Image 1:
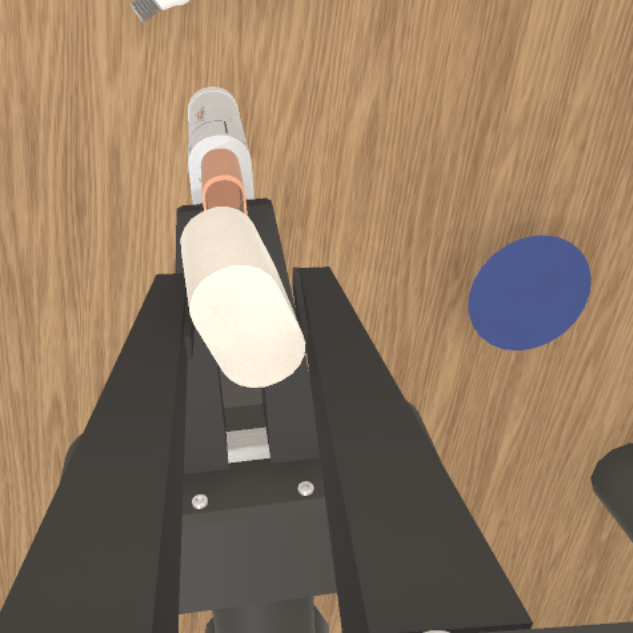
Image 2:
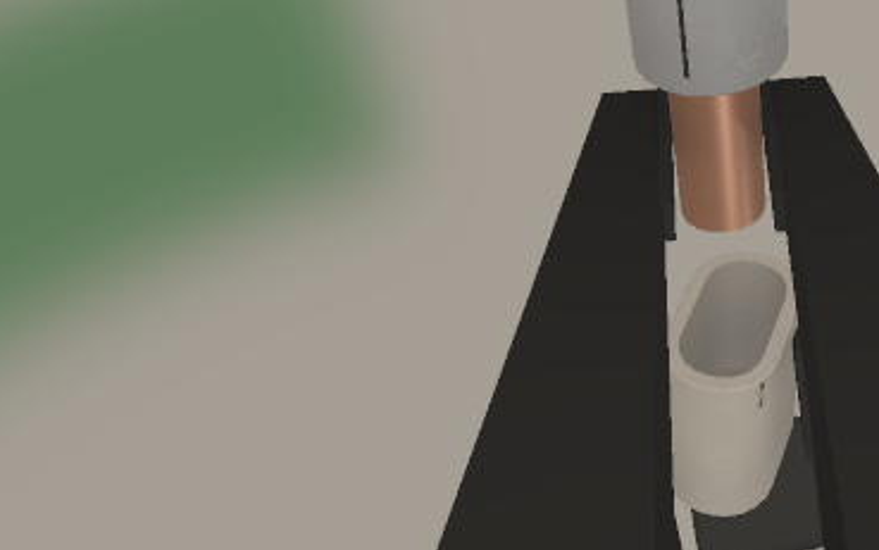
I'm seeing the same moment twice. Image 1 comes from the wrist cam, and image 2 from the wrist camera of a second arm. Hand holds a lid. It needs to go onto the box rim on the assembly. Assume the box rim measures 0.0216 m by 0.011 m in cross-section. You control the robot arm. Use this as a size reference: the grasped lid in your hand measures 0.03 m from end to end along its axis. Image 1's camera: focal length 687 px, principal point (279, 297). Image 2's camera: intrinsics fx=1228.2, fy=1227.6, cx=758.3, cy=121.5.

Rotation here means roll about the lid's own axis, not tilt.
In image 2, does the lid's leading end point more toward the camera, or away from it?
toward

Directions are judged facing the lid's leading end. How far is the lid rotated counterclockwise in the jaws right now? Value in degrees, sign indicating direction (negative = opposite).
-23

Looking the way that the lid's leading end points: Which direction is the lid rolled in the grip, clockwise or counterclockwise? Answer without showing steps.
counterclockwise

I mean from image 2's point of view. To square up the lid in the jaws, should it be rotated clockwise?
no

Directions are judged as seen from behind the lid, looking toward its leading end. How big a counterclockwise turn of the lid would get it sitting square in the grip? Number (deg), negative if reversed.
-23
